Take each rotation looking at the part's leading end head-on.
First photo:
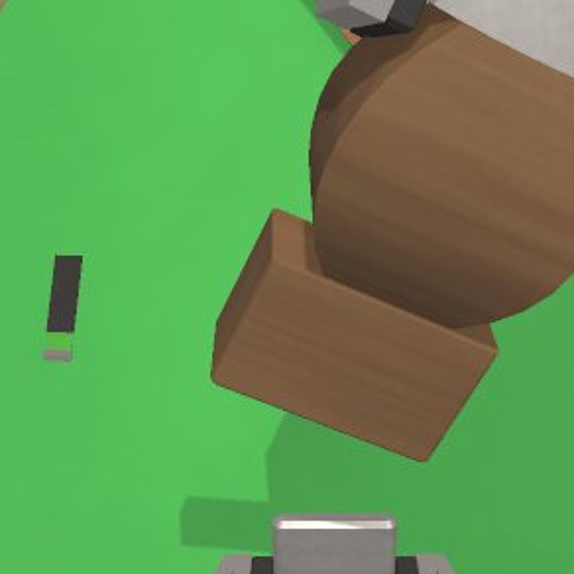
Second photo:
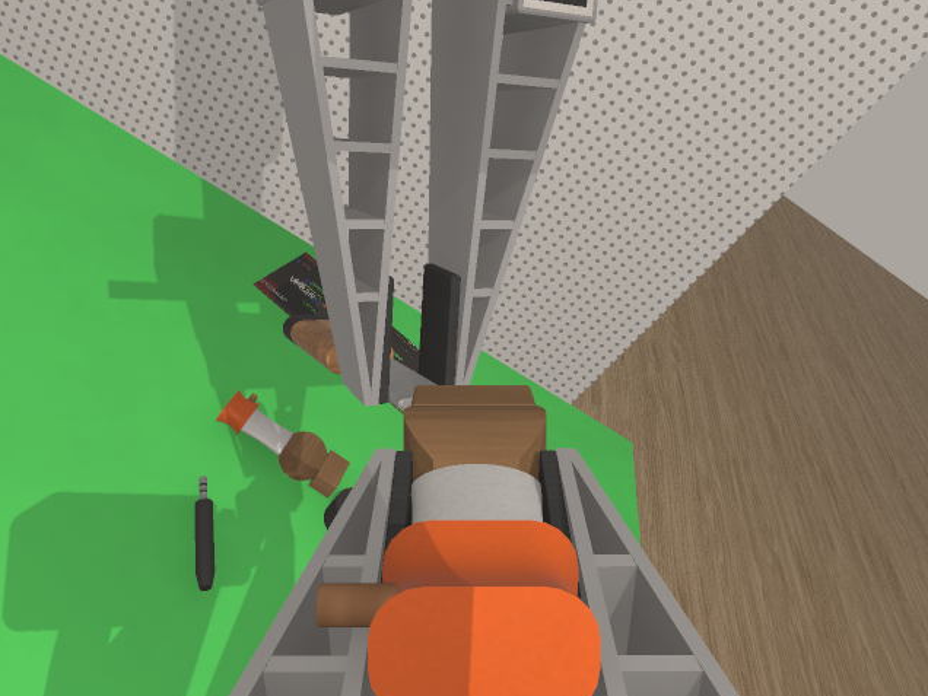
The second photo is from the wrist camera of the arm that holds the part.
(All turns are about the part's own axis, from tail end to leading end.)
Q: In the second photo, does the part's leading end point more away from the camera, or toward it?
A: Away
